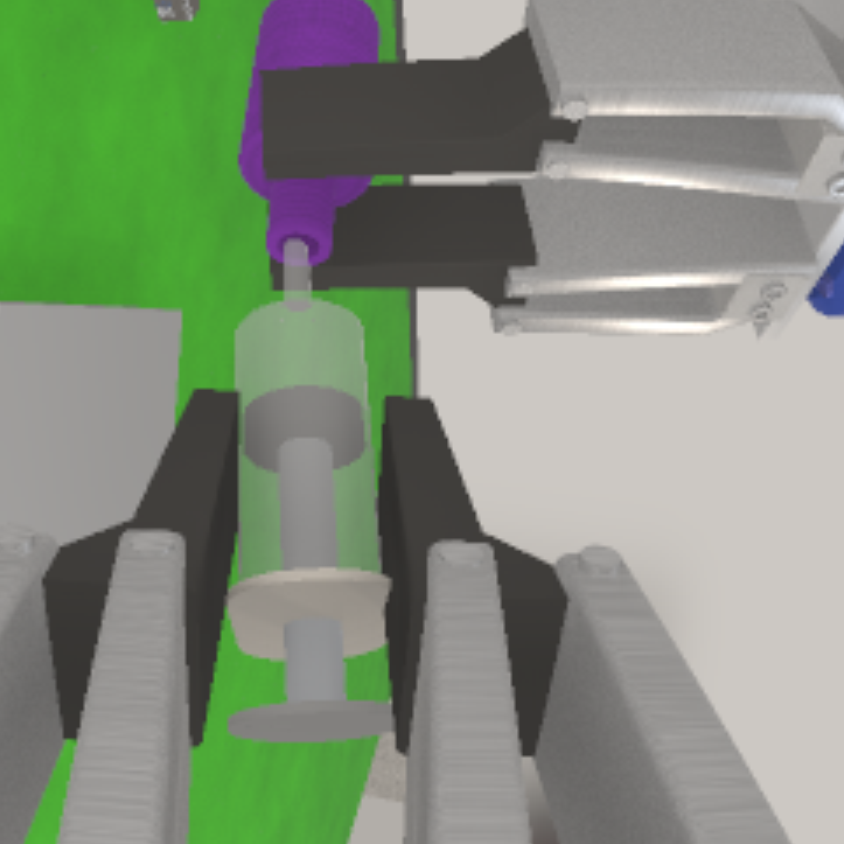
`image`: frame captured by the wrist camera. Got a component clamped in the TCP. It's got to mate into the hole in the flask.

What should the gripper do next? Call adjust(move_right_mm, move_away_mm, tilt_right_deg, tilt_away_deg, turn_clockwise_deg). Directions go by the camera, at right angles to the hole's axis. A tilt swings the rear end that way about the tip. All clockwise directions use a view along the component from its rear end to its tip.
adjust(0.6, 7.3, -6, 0, 0)
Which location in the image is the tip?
(295, 247)
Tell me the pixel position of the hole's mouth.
(298, 246)
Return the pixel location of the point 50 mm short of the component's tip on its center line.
(307, 511)
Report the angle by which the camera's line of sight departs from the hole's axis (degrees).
52 deg
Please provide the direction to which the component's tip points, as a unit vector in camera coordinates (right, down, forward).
[-0.04, -0.90, 0.43]
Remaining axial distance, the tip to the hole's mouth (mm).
5.9 mm
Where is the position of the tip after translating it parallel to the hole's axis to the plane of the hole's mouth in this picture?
(297, 221)
